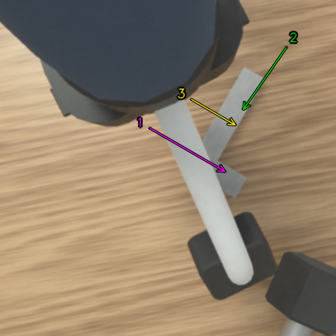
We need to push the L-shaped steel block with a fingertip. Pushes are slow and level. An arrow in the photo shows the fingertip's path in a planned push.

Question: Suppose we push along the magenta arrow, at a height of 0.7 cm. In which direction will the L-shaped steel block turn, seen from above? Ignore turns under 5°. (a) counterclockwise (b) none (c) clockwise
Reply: a
